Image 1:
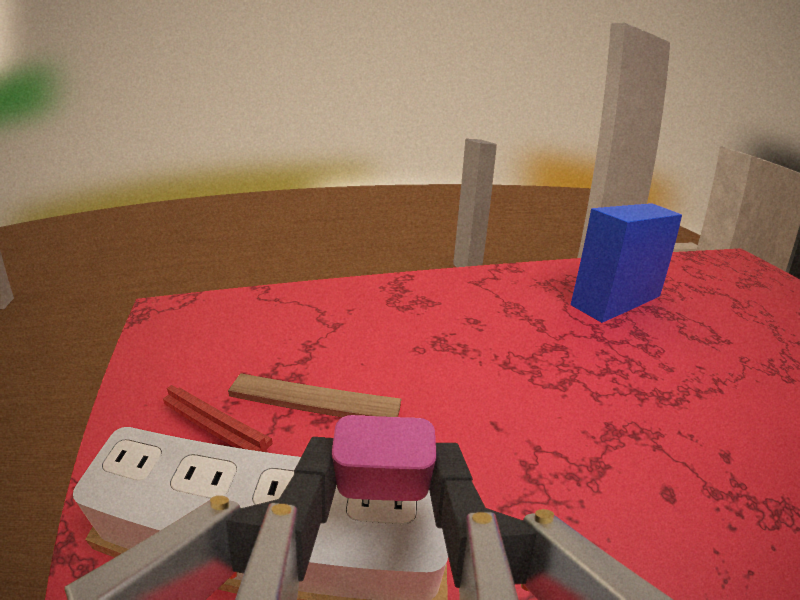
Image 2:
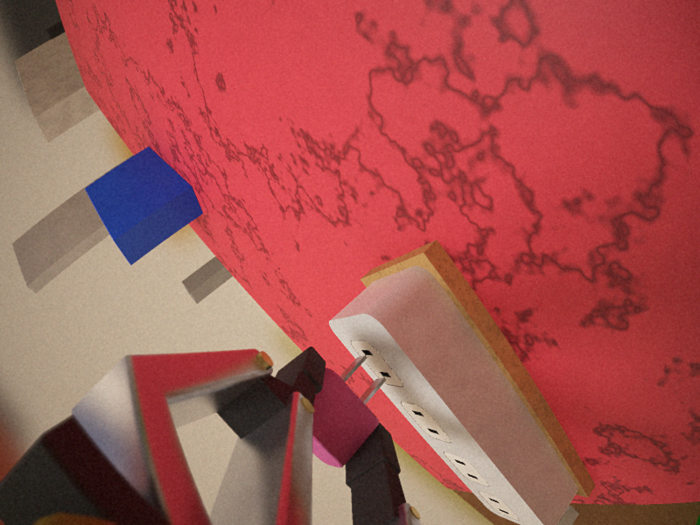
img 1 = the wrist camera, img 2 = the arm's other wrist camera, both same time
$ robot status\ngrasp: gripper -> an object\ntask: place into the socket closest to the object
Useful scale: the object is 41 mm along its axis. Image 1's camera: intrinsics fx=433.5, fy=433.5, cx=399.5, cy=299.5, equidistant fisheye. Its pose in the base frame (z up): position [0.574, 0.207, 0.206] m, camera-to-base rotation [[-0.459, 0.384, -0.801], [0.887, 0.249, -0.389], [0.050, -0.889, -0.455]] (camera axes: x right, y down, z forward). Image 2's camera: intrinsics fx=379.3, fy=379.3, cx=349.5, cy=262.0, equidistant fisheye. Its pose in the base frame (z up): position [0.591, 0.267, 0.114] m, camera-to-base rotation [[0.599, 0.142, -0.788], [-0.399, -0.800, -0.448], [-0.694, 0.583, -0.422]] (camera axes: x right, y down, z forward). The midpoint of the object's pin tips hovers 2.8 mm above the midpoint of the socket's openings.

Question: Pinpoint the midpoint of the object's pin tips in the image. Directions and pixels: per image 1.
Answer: (382, 497)

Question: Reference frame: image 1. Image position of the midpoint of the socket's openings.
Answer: (382, 500)

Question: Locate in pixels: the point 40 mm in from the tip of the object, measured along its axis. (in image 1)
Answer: (384, 442)

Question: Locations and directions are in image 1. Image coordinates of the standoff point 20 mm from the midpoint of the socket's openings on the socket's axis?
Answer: (383, 468)

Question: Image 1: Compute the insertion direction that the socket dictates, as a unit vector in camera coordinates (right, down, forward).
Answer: [-0.05, 0.89, 0.45]

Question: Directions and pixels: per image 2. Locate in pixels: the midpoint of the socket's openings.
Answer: (376, 363)

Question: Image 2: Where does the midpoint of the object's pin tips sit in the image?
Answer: (372, 368)

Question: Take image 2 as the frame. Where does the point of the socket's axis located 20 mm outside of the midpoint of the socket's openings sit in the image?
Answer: (343, 396)

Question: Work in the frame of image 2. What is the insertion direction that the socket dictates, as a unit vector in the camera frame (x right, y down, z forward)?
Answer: [0.69, -0.58, 0.42]

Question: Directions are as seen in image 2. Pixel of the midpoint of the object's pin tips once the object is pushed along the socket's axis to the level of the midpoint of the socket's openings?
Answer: (376, 363)

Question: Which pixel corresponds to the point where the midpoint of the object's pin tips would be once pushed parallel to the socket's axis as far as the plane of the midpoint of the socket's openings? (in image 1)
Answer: (382, 501)

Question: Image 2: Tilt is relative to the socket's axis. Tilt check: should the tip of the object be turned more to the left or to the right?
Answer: right

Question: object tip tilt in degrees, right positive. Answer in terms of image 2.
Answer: -3

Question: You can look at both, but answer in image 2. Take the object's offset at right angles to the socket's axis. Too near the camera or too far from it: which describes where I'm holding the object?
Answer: Too near the camera.

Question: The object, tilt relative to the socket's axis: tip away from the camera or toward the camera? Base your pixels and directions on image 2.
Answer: away

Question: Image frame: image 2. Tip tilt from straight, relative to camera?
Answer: 10° away from the camera.
